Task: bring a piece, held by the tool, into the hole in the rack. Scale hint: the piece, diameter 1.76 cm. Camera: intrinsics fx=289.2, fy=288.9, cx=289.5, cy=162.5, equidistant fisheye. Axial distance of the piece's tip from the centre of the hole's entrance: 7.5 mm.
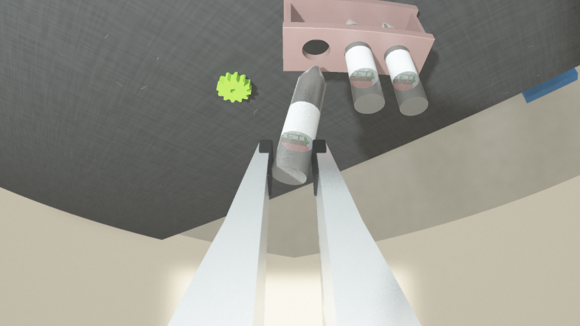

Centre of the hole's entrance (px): (316, 50)
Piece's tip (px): (315, 67)
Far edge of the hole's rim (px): (317, 60)
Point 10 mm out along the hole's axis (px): (317, 60)
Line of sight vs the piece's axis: 40 deg
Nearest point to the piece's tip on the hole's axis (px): (316, 57)
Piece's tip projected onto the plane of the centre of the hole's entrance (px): (315, 59)
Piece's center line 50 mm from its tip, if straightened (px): (320, 130)
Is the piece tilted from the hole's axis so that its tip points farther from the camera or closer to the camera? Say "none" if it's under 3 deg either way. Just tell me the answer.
Farther
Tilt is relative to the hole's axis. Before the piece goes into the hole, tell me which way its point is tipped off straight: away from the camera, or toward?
Away
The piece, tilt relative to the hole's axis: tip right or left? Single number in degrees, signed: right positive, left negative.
12
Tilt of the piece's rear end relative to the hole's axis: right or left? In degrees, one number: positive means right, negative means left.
-12
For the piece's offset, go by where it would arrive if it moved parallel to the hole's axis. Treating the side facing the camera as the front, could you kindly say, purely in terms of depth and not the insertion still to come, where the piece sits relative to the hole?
Behind it
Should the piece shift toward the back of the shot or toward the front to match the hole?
Toward the front
